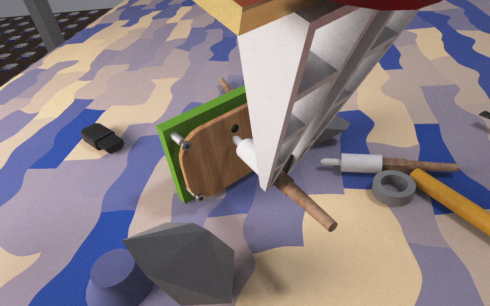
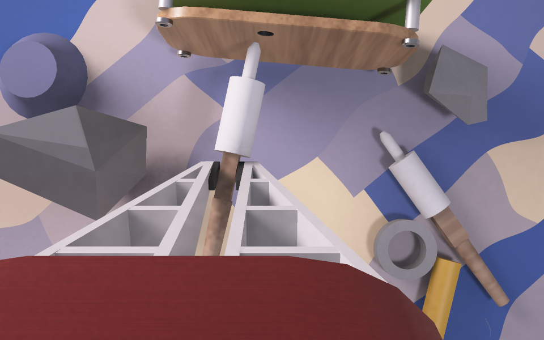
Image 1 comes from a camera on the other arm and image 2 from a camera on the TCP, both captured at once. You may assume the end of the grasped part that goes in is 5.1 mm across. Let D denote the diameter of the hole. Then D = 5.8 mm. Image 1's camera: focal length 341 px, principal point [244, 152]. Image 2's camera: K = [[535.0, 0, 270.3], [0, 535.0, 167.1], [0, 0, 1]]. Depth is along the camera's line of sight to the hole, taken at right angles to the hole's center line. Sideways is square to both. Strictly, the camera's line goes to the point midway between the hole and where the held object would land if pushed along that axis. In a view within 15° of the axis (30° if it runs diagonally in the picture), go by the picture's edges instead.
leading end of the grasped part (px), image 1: [234, 137]
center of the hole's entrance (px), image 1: [235, 128]
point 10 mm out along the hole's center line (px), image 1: [244, 134]
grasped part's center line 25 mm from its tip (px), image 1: [254, 155]
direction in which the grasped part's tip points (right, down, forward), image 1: [-0.52, -0.48, 0.71]
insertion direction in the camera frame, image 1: [-0.62, -0.43, 0.66]
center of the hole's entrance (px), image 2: [265, 33]
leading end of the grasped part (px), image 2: [255, 43]
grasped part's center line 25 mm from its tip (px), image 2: [242, 106]
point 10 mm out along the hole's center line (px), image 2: [263, 60]
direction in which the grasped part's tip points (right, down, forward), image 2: [0.20, -0.98, 0.04]
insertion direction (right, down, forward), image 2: [0.08, -1.00, 0.04]
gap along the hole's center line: 2.8 mm
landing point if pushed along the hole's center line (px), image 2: [256, 35]
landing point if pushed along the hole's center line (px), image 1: [231, 135]

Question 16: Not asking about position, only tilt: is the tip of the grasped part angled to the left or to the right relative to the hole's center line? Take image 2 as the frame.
right

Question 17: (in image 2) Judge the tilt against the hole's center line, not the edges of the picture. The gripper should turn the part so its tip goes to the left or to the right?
So the tip goes to the left.

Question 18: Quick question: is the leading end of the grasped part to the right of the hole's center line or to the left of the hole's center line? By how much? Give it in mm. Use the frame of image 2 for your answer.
left, 3.4 mm

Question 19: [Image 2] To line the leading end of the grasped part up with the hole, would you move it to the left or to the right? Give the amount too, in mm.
right, 3.4 mm

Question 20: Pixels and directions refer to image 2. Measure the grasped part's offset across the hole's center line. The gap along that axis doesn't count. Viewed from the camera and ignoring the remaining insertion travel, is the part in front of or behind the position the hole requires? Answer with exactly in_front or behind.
behind

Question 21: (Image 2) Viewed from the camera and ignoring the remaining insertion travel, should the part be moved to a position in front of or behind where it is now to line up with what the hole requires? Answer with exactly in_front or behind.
in_front

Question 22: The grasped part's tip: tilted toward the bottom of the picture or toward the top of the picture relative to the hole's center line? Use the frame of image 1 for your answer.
up

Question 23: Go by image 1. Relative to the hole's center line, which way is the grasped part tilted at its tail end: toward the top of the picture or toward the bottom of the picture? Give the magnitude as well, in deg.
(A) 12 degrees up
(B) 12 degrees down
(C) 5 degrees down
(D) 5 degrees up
C
